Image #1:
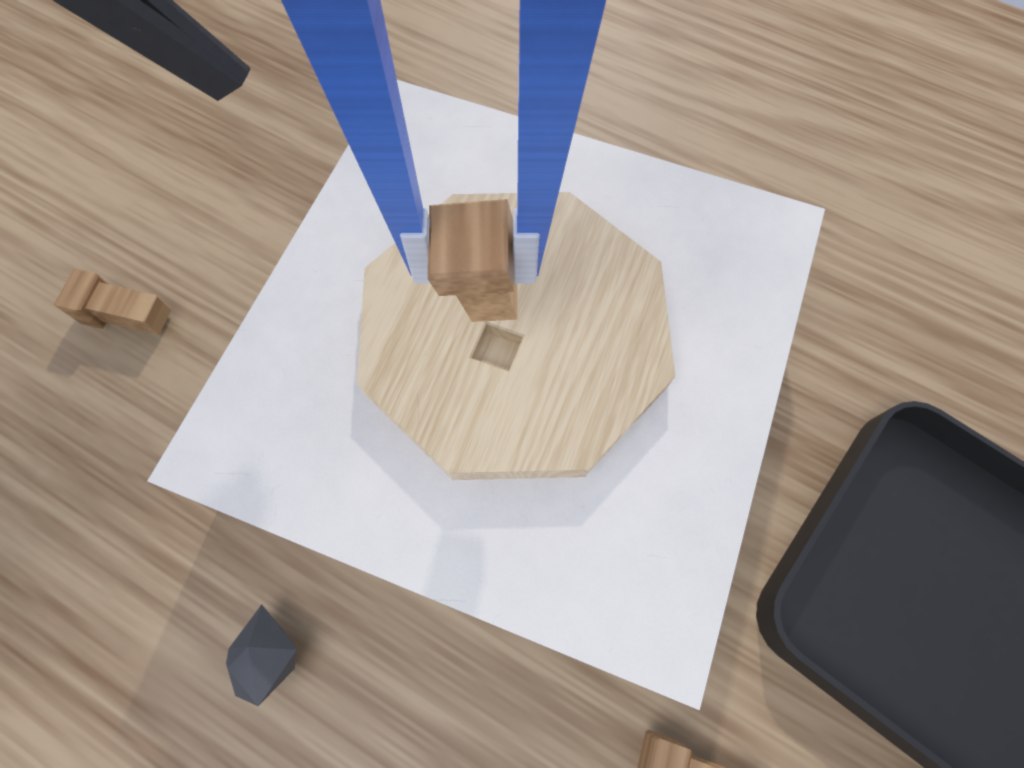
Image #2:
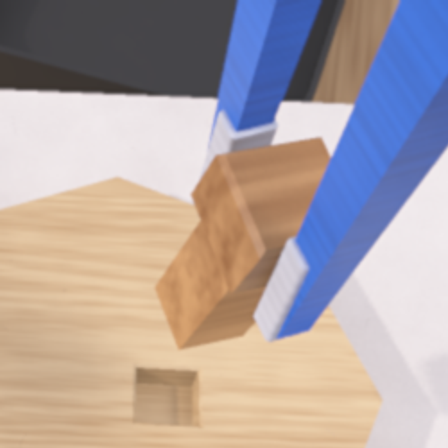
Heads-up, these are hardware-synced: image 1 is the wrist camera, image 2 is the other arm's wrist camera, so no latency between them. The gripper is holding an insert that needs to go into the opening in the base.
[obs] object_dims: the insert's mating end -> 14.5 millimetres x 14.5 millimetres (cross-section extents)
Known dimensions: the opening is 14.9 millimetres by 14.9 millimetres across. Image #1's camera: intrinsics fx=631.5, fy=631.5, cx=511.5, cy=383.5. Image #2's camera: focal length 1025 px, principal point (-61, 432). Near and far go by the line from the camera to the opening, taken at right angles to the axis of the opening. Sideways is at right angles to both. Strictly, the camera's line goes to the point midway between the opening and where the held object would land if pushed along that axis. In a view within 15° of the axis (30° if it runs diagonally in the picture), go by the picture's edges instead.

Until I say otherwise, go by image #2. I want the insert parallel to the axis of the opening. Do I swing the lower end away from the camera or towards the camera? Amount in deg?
1.2° towards
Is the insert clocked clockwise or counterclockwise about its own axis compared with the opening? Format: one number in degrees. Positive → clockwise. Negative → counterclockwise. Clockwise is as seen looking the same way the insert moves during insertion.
-21.1
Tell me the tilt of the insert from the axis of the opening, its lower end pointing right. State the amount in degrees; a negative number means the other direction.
-10.8
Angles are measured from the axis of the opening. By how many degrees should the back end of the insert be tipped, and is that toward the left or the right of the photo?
10.8°, toward the left.
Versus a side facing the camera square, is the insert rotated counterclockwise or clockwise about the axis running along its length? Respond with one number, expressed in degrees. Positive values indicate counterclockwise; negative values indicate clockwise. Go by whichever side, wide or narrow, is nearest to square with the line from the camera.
-35.3
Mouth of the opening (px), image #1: (497, 346)
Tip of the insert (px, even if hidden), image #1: (494, 299)
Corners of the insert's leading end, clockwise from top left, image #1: (473, 280), (515, 278), (516, 318), (473, 320)
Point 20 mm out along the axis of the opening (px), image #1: (496, 322)
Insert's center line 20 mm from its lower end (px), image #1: (483, 274)
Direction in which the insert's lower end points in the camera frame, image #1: [0.13, 0.23, 0.97]
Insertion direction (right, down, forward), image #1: [0.00, 0.36, 0.93]
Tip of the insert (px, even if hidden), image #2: (197, 312)
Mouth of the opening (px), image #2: (167, 394)
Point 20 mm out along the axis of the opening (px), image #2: (183, 352)
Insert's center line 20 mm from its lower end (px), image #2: (236, 264)
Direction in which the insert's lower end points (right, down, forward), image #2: [-0.13, 0.35, 0.93]
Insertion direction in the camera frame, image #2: [0.03, 0.43, 0.90]
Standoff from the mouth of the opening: 36.3 mm
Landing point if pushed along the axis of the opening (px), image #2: (168, 394)
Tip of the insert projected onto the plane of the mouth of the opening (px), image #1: (497, 346)
